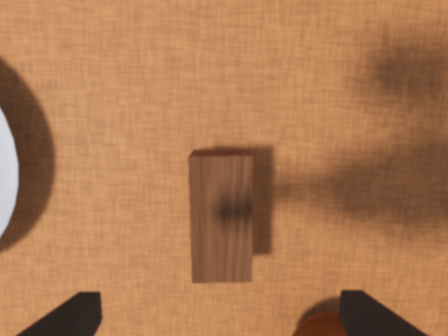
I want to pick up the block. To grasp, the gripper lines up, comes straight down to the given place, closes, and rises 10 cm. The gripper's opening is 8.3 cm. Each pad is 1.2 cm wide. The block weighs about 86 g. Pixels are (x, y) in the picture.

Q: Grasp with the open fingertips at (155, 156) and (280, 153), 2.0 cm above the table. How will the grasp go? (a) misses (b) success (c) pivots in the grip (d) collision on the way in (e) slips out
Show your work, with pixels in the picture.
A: Way in: clear.
The fingers overlap it by 2.5 cm from their tips.
Width at the pads: 3.8 cm
Once gripped, the pads press on it head-on.
Weight: about 86 g
Center of mass: (221, 212), 3.9 cm horizontally from the middle of where it's gripped
The pads can hold that.
Answer: b
